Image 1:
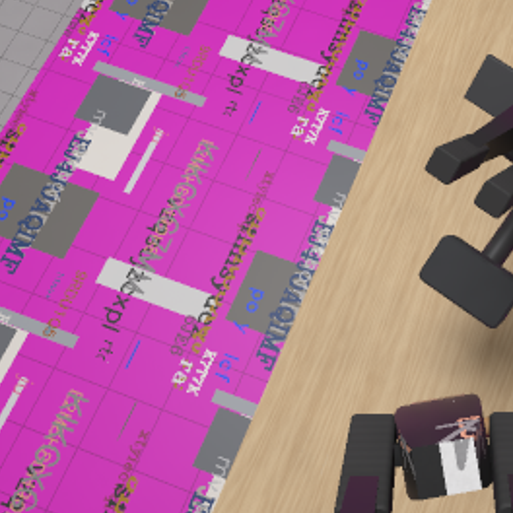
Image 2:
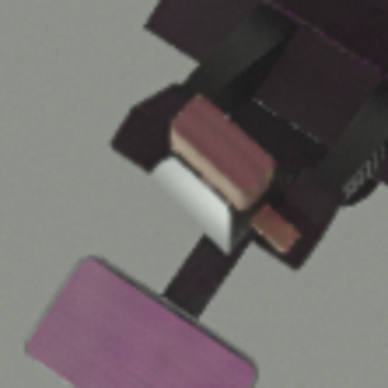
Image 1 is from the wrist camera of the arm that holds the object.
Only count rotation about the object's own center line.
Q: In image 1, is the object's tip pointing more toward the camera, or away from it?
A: Away
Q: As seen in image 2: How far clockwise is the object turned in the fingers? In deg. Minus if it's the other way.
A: 9
